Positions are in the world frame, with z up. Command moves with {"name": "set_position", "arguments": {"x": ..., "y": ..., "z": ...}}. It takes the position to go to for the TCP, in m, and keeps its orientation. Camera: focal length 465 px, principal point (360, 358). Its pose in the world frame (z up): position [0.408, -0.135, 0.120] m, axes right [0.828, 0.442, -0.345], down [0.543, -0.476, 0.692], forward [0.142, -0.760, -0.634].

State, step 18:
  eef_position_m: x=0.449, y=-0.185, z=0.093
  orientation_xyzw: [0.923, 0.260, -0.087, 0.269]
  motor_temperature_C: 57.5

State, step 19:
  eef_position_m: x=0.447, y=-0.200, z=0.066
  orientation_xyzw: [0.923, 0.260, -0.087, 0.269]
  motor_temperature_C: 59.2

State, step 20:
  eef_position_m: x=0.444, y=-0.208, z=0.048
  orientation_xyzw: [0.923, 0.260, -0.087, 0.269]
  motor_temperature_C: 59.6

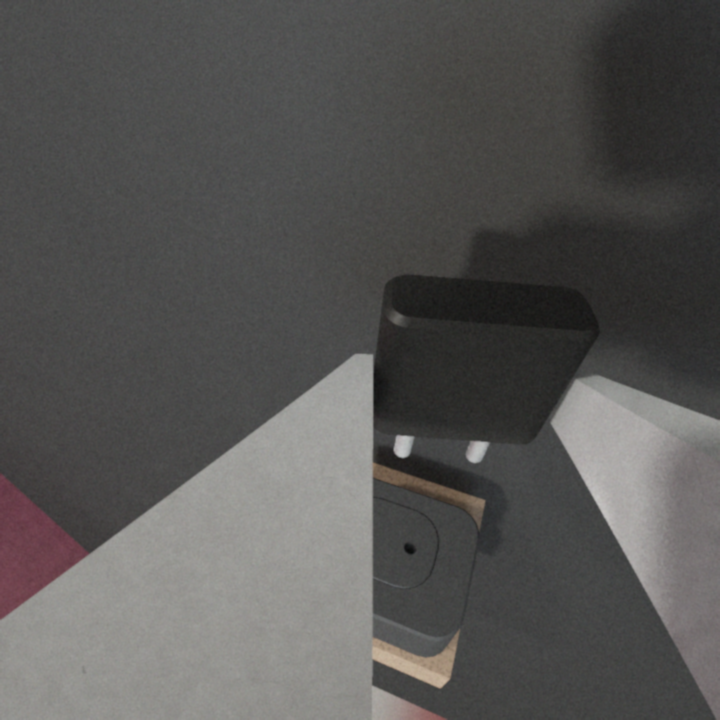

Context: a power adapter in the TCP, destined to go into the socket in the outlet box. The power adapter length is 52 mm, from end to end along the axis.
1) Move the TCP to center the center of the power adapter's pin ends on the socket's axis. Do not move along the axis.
{"name": "set_position", "arguments": {"x": 0.435, "y": -0.213, "z": 0.043}}
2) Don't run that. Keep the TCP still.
{"name": "set_position", "arguments": {"x": 0.444, "y": -0.208, "z": 0.048}}
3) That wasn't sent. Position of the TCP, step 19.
x=0.447, y=-0.200, z=0.066
